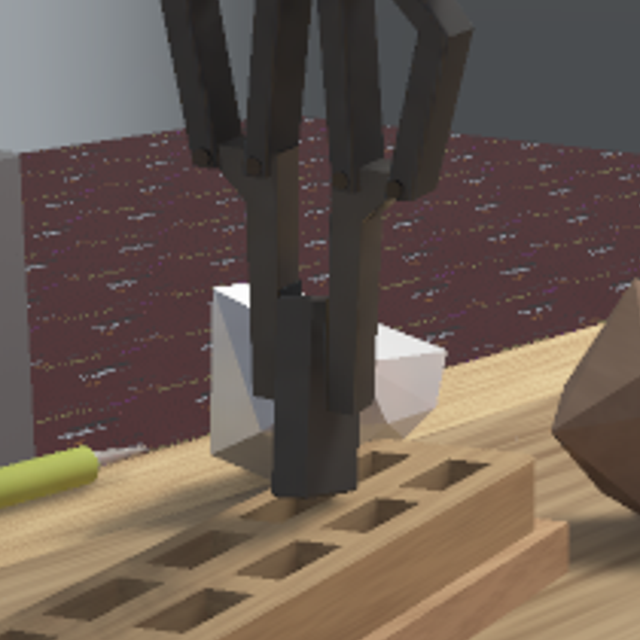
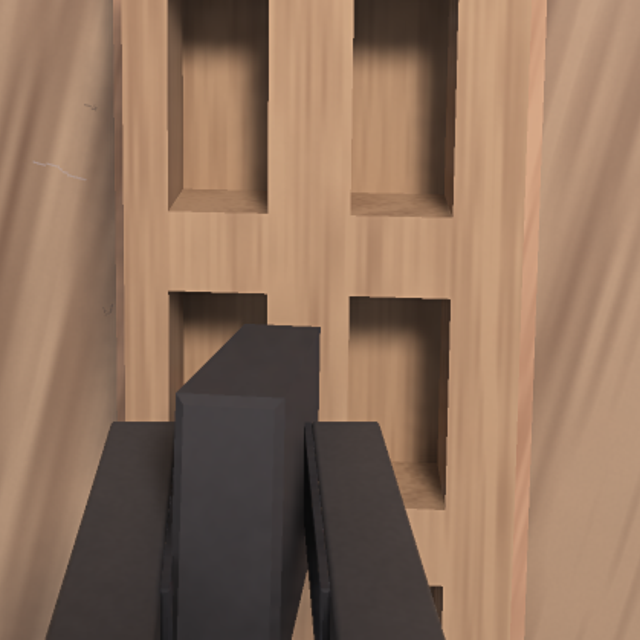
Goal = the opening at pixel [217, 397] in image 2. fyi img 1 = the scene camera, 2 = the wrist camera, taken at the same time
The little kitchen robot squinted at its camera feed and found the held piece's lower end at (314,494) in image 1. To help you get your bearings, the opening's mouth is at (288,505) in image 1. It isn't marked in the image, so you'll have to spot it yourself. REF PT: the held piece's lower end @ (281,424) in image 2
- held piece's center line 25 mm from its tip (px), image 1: (318,398)
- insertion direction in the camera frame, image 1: [-0.01, 0.98, 0.19]
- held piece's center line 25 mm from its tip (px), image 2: (259,471)
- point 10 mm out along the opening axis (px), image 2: (209,426)
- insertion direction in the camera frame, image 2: [0.09, -0.13, 0.99]
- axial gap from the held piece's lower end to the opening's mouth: 4.3 mm
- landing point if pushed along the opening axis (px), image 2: (282,411)
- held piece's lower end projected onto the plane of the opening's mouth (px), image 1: (315,510)
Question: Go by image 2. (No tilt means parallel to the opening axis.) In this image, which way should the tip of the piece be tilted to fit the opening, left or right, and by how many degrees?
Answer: Left, 4 degrees
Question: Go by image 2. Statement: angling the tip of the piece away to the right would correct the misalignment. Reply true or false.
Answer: false
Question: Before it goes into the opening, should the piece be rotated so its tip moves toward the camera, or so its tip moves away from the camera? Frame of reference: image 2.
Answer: It should be rotated so its tip moves toward the camera.
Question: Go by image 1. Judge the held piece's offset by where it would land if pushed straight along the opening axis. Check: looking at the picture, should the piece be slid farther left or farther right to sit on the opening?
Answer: Farther left
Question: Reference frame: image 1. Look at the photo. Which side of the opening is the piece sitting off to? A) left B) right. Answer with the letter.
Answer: B
